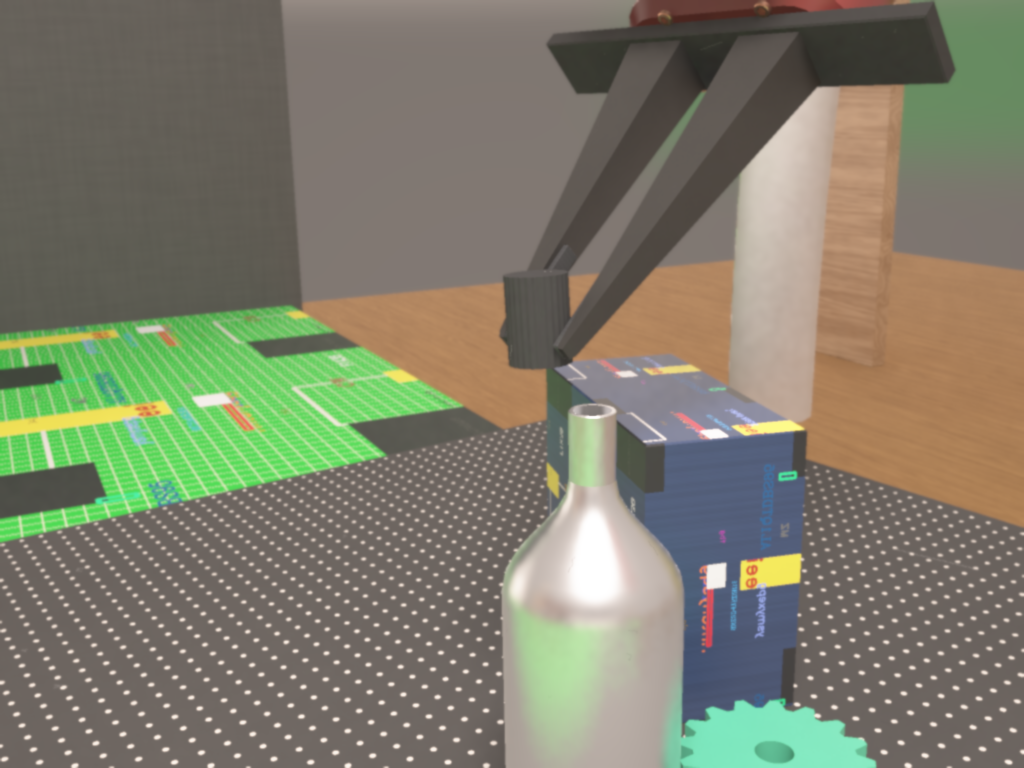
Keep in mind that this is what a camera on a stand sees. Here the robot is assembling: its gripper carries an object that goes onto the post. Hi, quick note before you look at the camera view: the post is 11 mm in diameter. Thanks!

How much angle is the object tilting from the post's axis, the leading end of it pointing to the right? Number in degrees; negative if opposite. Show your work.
Leading end at (540, 363)
20 mm back along its center line: (536, 288)
If it were straight, that would be at (539, 288)
The difference has a component of 3.5 px to the left
At about 3.84 px/mm, that's 3.5 / 3.84 = 0.9 mm
Its tail end leans asin(0.9 / 20) = 3° that way, so its leading end points to the right
So: 3
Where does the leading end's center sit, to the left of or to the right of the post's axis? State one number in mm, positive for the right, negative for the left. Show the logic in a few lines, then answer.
Leading end at (540, 363), post at (592, 410)
Gap along the axis ≈ 2.0 mm
Pushed straight on, it lands at (540, 370)
Its miss has a component of 51.1 px to the left
Scale that way ≈ 4.04 px/mm
Offset = 51.1 / 4.04 = 12.6 mm
So: -12.6
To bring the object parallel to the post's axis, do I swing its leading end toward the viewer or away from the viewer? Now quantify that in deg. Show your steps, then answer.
Leading end at (540, 363)
20 mm back along its center line: (536, 288)
If it were straight, that would be at (539, 288)
The difference has a component of 0.5 px away from the viewer
At about 0.64 px/mm, that's 0.5 / 0.64 = 0.8 mm
Its tail end leans asin(0.8 / 20) = 2° that way, so its leading end points toward the viewer
So: 2° away
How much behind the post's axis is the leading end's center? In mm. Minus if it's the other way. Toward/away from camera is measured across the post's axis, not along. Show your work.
Leading end at (540, 363), post at (592, 410)
Gap along the axis ≈ 2.0 mm
Pushed straight on, it lands at (540, 370)
Its miss has a component of 39.9 px away from the viewer
Scale that way ≈ 1.04 px/mm
Offset = 39.9 / 1.04 = 38.4 mm
So: 38.4
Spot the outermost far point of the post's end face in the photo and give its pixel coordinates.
(591, 403)
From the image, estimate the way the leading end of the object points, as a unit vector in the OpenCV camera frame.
[0.06, 0.98, 0.21]
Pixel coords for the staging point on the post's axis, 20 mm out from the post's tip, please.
(592, 325)
